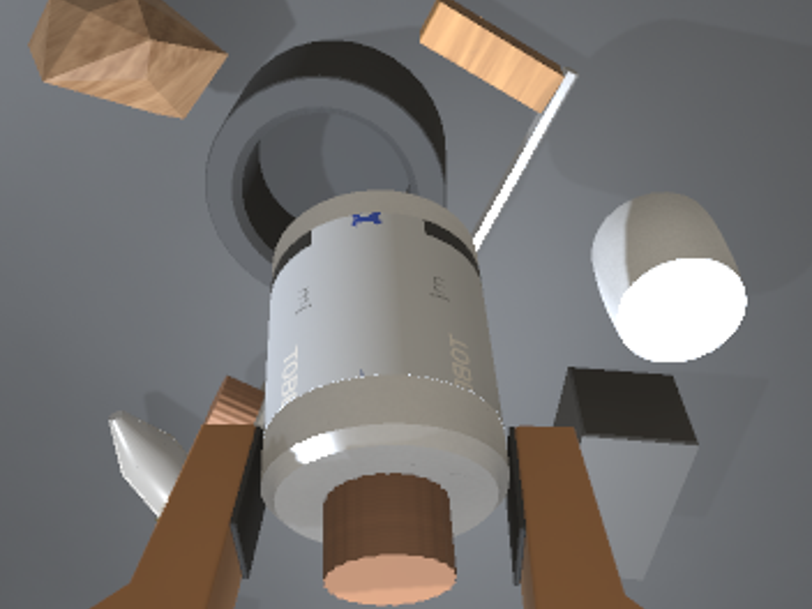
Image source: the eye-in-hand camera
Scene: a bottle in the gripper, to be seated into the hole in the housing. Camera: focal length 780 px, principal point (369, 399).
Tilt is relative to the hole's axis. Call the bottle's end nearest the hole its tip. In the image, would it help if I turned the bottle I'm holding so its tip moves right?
Yes
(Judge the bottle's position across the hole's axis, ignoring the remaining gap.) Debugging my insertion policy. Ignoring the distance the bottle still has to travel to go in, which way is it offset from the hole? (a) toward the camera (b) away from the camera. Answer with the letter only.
a
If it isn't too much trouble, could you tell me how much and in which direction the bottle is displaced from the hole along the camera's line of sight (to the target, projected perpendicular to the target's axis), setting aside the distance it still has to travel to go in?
9.6 mm toward the camera
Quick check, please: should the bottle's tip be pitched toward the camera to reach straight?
No
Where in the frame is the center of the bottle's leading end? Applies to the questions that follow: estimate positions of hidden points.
(374, 262)
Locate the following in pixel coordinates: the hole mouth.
(324, 201)
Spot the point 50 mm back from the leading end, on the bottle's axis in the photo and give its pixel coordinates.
(386, 509)
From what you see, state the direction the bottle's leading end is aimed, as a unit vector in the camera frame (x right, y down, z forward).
[-0.03, -0.82, 0.57]
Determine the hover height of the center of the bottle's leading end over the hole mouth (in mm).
39.6 mm
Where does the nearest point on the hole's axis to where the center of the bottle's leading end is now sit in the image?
(300, 292)
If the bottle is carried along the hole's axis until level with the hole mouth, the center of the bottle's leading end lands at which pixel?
(386, 175)
